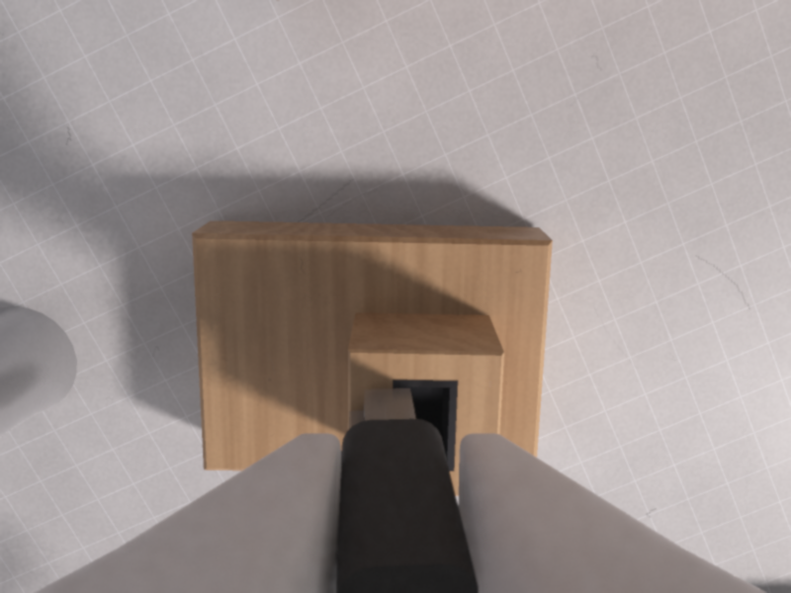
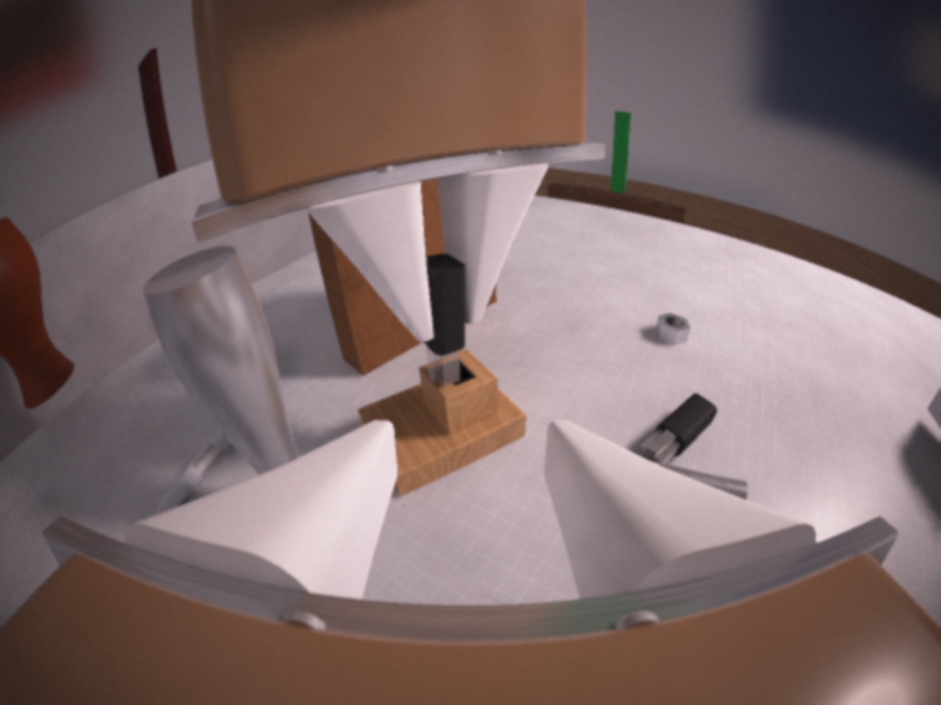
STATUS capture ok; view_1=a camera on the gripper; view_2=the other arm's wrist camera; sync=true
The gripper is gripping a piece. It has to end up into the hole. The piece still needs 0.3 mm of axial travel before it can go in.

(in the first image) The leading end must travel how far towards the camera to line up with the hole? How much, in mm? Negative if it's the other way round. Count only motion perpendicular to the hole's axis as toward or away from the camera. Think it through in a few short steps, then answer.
The first image: leading end at (387, 425), hole at (424, 425)
The second image: leading end at (444, 375), hole at (456, 371)
Let g be the gap along the axis, d the offset away from the first image's camera, and s the offset to the right in the first image
s ≈ -5.4 mm
In the first image it looks -0.5 mm out along the axis: 0.41 g + 0.91 d + 0.05 s = -0.5
In the second image it looks -1.2 mm out along the axis: 0.78 g - 0.55 d + 0.3 s = -1.2
Solving: g = 0.3 mm, d = -0.4 mm
So: -0.4

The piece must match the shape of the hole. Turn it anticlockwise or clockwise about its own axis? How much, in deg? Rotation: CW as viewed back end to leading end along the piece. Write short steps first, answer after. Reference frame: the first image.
Across its leading end, its midline runs from (357, 426) to (417, 424)
Matched to the hole, that would run from (357, 425) to (417, 425)
So it's rolled about 1° anticlockwise
So: Clockwise, 1°

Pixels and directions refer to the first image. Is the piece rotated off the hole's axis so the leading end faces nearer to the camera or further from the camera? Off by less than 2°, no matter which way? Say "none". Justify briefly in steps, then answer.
If it were straight, the piece would be seen about 24° from end-on
It's seen about 24° from end-on
Its back end leans 24 - 24 = 0°
So: none

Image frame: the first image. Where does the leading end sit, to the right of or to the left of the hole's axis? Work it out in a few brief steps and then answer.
Leading end at (387, 425), hole at (424, 425)
Gap along the axis ≈ 0.3 mm
Pushed straight in, it lands at (387, 424)
Its miss has a component of 36.7 px to the left
Scale that way ≈ 6.83 px/mm
Offset = 36.7 / 6.83 = 5.4 mm
So: Left

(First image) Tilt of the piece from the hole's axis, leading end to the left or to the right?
Left

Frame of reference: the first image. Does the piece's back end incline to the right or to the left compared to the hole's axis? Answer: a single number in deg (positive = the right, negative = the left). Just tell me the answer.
3
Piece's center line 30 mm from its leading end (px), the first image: (398, 540)
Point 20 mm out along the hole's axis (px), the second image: (453, 328)
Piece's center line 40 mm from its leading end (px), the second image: (440, 279)
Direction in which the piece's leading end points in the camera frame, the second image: [-0.01, 0.82, 0.57]
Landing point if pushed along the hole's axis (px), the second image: (444, 376)

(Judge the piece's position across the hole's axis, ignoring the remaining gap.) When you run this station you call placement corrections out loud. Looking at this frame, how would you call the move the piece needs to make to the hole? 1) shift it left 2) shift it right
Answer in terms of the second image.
2

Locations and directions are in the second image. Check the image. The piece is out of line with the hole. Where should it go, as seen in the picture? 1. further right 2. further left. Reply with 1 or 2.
1
